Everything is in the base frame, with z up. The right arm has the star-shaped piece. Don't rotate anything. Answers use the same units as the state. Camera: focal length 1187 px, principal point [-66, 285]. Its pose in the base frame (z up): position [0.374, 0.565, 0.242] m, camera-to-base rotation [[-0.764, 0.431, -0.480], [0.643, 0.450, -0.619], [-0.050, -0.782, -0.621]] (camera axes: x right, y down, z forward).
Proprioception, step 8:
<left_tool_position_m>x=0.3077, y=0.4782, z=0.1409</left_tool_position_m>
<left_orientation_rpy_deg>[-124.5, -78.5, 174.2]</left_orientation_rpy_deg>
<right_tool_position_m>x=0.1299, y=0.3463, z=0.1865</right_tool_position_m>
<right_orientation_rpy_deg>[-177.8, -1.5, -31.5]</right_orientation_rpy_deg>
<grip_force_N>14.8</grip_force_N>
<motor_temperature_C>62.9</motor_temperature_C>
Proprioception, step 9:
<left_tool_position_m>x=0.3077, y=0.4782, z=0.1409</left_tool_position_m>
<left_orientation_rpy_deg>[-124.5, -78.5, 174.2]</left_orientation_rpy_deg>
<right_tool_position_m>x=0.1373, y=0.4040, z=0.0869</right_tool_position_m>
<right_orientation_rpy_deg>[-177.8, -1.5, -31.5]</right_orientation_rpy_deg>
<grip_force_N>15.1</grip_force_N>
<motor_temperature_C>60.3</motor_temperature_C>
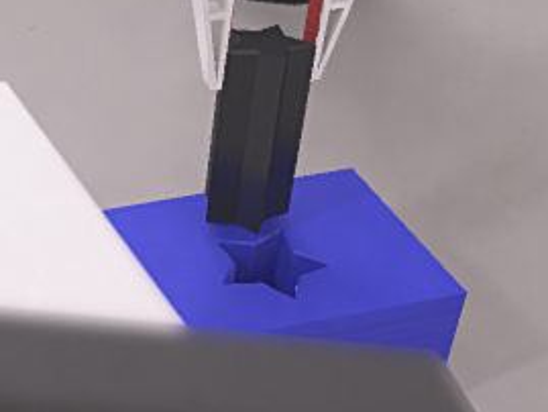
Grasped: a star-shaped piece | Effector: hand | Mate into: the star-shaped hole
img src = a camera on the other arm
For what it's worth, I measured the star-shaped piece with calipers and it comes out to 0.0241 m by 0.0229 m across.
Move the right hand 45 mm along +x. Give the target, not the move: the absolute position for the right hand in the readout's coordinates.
x=0.1823, y=0.4040, z=0.0869
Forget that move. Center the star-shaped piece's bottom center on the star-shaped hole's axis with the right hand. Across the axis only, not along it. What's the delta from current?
x=0.0111, y=0.0184, z=0.0000
